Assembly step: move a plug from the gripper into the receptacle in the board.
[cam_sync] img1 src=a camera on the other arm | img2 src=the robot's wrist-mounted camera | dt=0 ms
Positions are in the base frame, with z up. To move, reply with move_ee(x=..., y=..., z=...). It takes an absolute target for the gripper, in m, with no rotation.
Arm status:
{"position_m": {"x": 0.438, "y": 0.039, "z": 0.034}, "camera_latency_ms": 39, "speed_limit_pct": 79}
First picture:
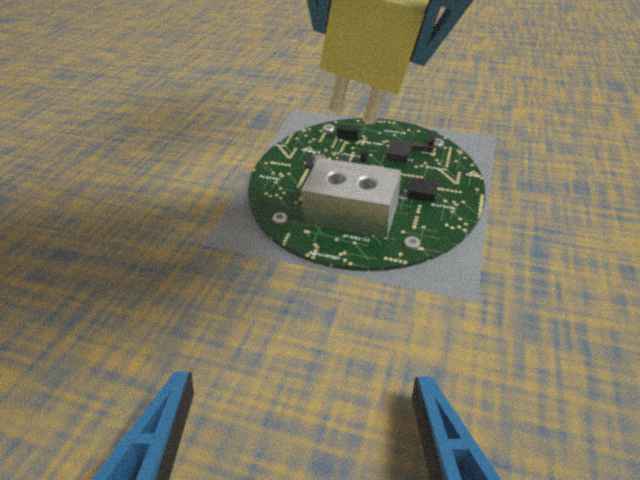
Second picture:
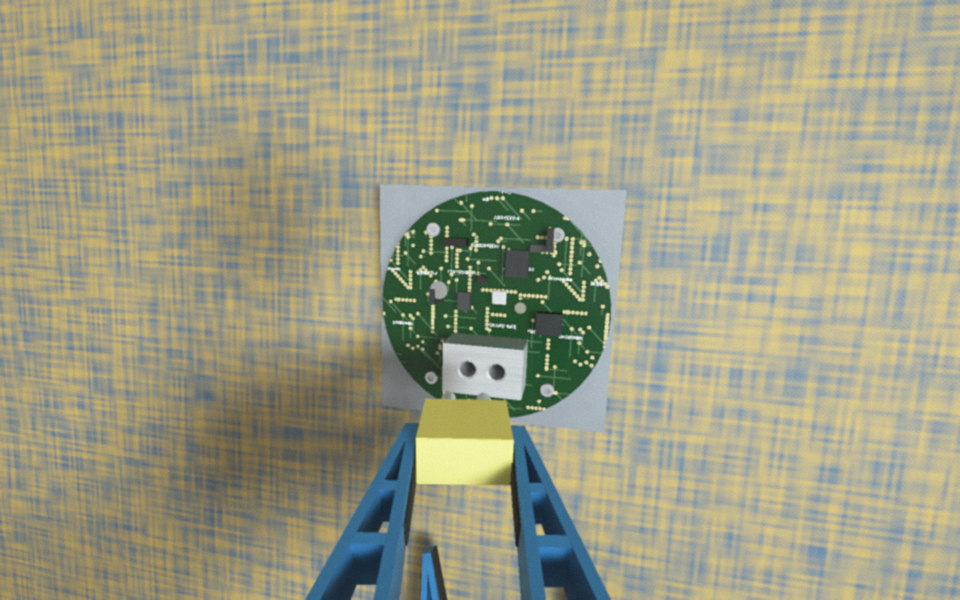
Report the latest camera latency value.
39 ms
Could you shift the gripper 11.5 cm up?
move_ee(x=0.438, y=0.039, z=0.149)
